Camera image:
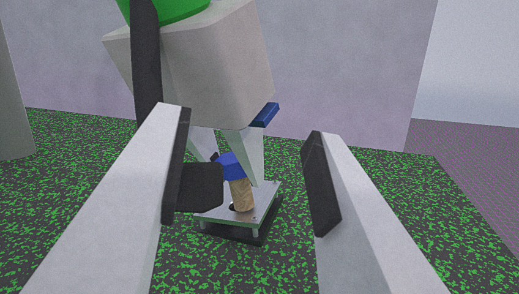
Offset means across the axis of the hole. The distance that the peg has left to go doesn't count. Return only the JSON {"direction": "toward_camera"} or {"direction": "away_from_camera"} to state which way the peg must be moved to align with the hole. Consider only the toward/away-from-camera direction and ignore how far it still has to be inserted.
{"direction": "away_from_camera"}
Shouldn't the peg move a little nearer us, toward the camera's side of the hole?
No
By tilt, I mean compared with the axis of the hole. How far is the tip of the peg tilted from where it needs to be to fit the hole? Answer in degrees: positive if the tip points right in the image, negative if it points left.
+7°
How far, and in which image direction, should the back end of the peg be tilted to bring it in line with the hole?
7° to the right
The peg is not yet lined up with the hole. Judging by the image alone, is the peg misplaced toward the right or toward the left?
Toward the right
